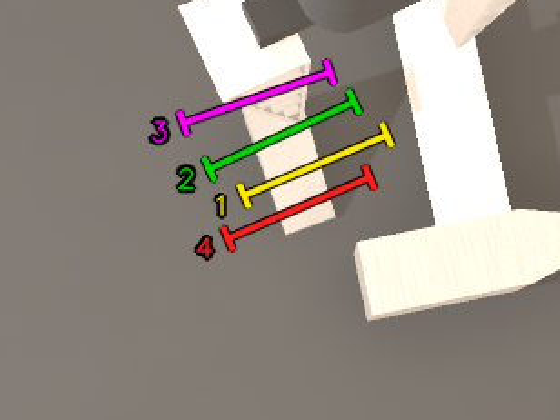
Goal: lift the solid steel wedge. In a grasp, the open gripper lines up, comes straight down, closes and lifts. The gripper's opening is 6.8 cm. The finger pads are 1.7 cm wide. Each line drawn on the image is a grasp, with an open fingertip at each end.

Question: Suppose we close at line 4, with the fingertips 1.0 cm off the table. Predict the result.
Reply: It's held firmly, and lifts cleanly.
